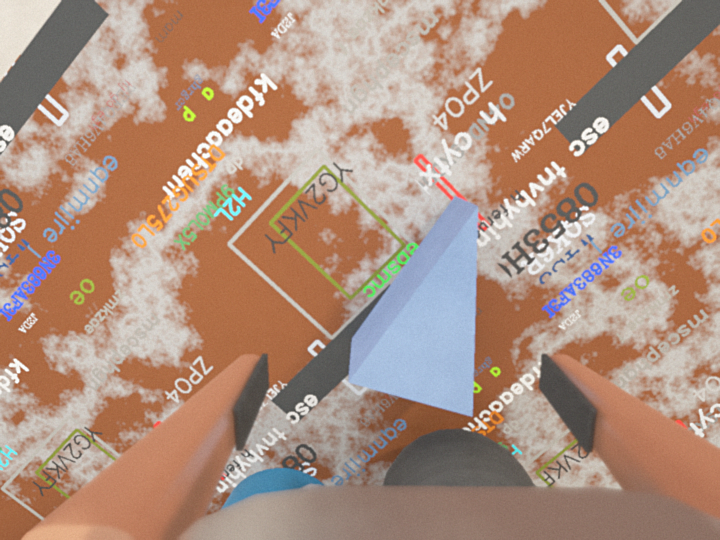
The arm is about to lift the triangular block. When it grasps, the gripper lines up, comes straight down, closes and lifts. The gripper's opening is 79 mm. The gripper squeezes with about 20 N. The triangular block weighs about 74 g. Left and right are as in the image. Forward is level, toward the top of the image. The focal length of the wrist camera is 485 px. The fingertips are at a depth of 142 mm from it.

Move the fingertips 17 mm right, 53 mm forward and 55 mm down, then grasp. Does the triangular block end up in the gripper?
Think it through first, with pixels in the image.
Open fingertips: [337, 177] and [547, 176]
Their height above the table: 24 mm
Way in: clear.
Between the pads: nothing. They close 4 mm to the side of it.
Answer: No

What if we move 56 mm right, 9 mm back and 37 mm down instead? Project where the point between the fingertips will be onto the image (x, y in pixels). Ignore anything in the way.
[546, 351]

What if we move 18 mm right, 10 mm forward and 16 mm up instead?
[480, 360]

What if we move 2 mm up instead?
[403, 373]

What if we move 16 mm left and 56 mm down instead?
[354, 310]

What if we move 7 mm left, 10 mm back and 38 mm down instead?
[378, 350]

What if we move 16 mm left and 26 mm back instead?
[350, 449]

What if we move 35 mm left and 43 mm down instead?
[303, 321]

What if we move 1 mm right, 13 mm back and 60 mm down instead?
[395, 336]
